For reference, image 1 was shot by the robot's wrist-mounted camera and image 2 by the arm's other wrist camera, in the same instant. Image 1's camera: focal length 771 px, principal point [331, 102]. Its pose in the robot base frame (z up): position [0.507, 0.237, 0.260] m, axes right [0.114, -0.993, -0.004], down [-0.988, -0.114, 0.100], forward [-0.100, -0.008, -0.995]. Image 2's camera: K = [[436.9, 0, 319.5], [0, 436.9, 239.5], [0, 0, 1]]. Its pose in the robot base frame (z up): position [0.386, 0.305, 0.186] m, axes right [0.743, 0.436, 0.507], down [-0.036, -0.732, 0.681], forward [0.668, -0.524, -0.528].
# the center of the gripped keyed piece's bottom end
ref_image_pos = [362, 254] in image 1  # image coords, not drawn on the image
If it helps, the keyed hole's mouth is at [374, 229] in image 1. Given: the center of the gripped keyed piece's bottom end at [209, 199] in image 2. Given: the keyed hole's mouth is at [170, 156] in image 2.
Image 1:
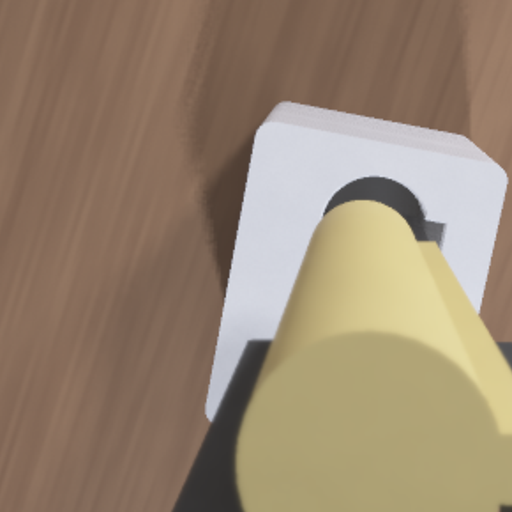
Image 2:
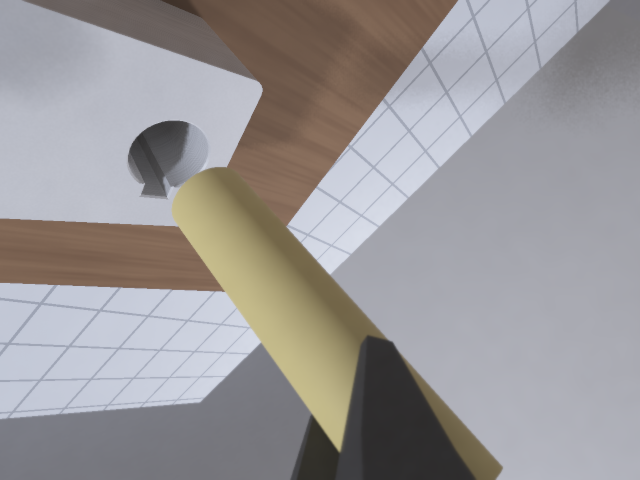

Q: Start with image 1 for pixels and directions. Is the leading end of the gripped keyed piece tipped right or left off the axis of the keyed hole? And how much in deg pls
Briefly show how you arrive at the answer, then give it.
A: Leading end at [362, 254]
50 mm back along its center line: [364, 310]
If it were straight, that would be at [373, 342]
The difference has a component of 8.9 px left
At about 5.92 px/mm, that's 8.9 / 5.92 = 1.5 mm
Its tail end leans asin(1.5 / 50) = 2° that way, so its leading end points right
Answer: Right, 2°

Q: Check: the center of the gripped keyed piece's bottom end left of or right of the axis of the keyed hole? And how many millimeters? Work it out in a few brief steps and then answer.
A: Leading end at [362, 254], keyed hole at [374, 229]
Gap along the axis ≈ 30.0 mm
Pushed straight in, it lands at [358, 222]
Its miss has a component of 15.3 px left
Scale that way ≈ 3.67 px/mm
Offset = 15.3 / 3.67 = 4.2 mm
Answer: Left, 4.2 mm

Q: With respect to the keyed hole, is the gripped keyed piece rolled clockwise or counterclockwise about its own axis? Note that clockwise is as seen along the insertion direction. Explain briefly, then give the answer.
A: Across its leading end, its midline runs from [299, 253] to [426, 255]
Matched to the keyed hole, that would run from [300, 242] to [425, 267]
So it's rolled about 10° counterclockwise
Answer: Counterclockwise

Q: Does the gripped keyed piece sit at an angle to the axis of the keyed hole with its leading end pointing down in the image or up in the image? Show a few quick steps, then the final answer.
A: Leading end at [362, 254]
50 mm back along its center line: [364, 310]
If it were straight, that would be at [373, 342]
The difference has a component of 31.6 px up in the image
At about 5.74 px/mm, that's 31.6 / 5.74 = 5.5 mm
Its tail end leans asin(5.5 / 50) = 6° that way, so its leading end points down in the image
Answer: Down

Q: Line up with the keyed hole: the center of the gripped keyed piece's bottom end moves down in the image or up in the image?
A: Down
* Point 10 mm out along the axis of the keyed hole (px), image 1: [376, 239]
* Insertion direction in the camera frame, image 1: [0.00, -0.10, 0.99]
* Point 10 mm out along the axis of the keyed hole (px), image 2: [180, 173]
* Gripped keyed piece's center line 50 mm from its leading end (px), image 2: [298, 311]
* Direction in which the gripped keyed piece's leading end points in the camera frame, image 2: [-0.60, -0.64, 0.48]
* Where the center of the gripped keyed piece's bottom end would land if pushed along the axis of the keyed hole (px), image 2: [178, 147]
